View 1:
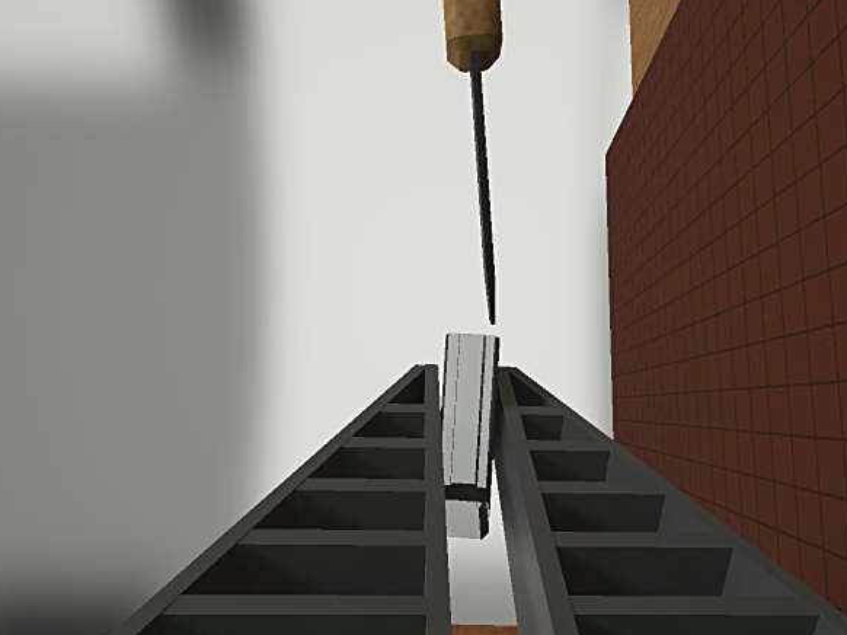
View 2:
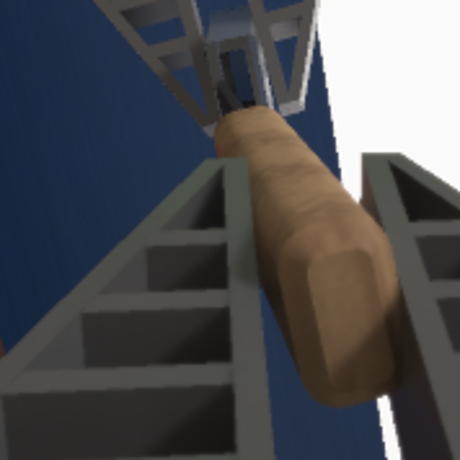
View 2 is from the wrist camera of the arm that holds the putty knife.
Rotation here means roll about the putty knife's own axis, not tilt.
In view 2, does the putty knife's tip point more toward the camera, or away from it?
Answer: away
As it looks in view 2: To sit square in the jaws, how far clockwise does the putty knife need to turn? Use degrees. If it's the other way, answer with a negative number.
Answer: 11
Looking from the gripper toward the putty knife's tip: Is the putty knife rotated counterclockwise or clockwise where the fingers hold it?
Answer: counterclockwise
